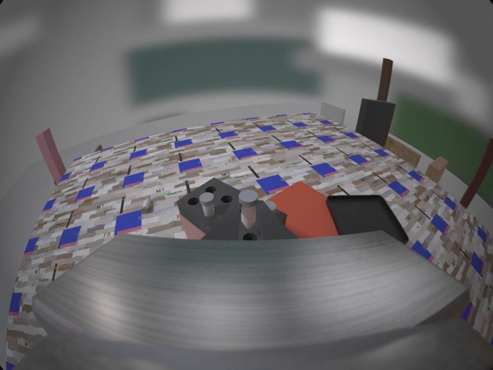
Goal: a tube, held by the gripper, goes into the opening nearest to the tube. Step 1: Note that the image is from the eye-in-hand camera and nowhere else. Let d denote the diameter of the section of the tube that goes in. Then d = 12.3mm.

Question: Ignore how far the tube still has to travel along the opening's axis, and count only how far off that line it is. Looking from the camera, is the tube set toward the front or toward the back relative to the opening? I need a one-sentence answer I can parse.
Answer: It is set toward the back.

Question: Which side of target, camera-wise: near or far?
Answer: Far.

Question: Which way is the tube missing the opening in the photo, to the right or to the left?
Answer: It's missing it to the left.

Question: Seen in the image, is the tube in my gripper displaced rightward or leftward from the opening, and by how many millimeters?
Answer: Leftward, 1.7 mm
